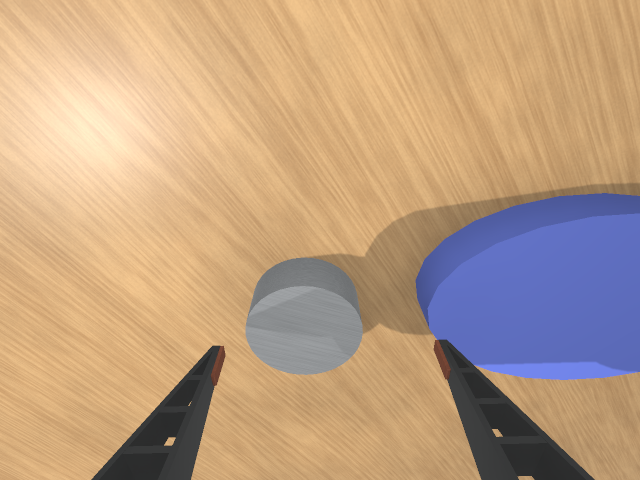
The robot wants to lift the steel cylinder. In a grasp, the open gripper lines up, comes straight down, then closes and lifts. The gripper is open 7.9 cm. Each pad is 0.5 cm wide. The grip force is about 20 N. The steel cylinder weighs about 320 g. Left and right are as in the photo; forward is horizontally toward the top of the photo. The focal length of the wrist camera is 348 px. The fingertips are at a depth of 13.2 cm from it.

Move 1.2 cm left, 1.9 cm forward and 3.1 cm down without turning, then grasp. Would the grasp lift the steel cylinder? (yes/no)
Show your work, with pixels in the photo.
Open fingertips: (206, 265) and (390, 259)
Their height above the table: 0.5 cm
Way in: clear.
The fingers overlap it by 1.6 cm from their tips.
They meet a corner or a slope.
That's too steep for friction to hold.
Answer: no

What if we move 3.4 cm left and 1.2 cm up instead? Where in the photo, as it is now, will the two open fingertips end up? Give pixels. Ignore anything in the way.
(119, 376) and (347, 370)
